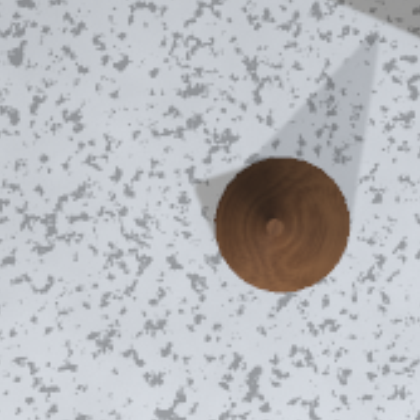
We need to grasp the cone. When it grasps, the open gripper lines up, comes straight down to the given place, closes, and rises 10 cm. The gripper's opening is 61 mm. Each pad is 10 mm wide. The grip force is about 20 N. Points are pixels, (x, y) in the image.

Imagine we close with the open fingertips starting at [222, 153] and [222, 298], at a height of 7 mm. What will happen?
It slips out as the fingers close.
